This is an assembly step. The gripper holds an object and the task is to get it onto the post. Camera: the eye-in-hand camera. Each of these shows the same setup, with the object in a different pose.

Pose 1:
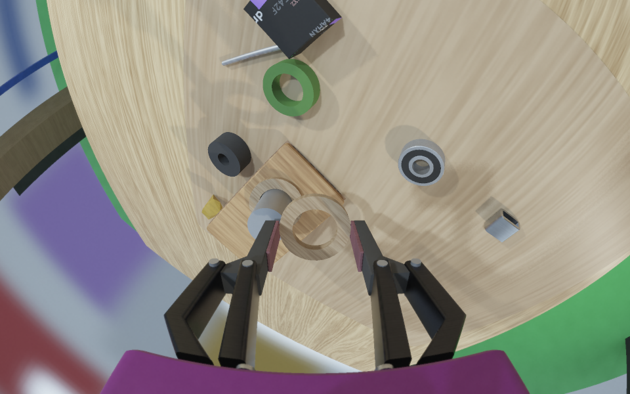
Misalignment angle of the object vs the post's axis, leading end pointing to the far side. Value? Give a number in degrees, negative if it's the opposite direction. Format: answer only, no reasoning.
+1
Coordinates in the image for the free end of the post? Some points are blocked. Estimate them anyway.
[266, 226]

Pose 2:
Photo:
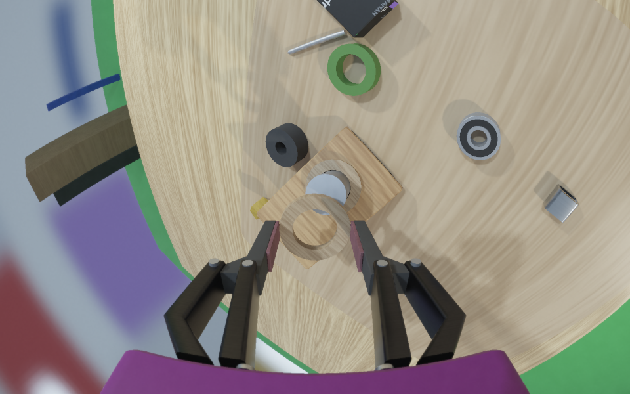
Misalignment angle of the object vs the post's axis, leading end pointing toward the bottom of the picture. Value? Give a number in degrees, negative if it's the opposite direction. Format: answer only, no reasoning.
-10
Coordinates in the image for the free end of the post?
[325, 194]

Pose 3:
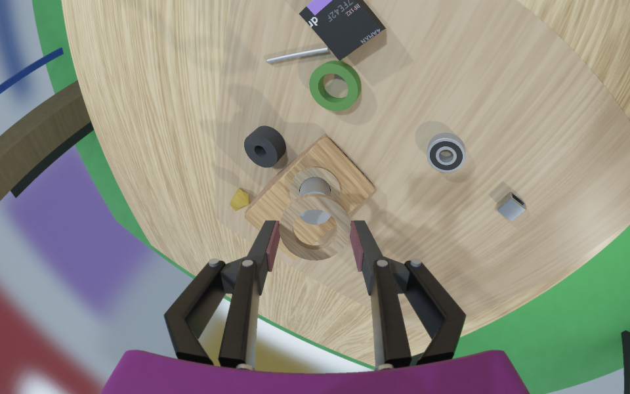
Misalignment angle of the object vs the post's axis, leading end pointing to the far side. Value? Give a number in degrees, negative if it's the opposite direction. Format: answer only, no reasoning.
0
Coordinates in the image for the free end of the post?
[315, 208]

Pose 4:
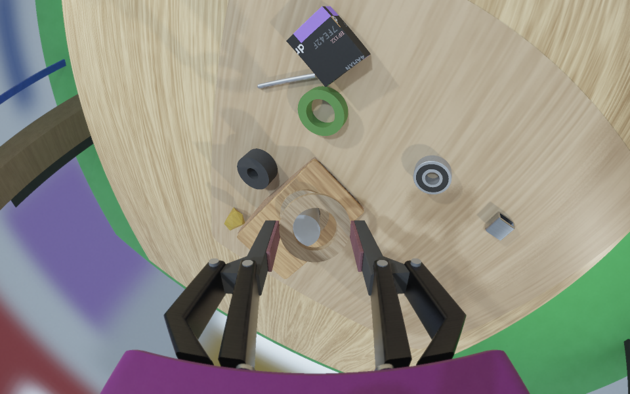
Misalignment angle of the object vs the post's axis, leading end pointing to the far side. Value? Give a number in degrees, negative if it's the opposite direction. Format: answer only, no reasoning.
+4
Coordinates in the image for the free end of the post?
[302, 231]

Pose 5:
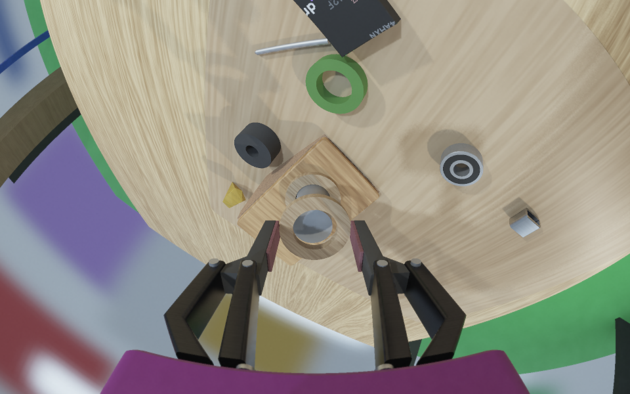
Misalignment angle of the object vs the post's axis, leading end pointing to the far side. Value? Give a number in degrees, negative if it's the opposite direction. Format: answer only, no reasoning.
+5
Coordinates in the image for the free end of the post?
[312, 226]
